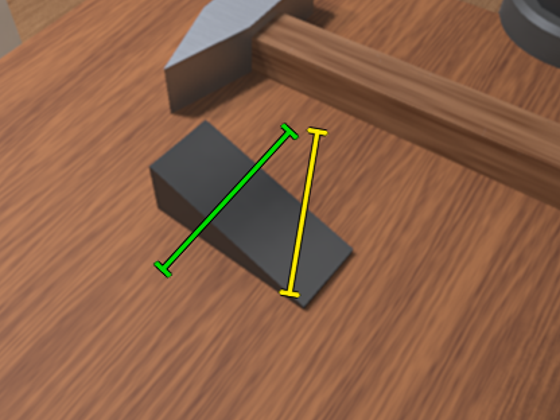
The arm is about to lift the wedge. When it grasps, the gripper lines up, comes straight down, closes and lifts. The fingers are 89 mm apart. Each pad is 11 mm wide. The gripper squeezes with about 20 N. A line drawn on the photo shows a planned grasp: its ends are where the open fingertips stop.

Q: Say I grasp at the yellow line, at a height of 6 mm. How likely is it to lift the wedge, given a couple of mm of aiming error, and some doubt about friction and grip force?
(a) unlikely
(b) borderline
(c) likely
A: a
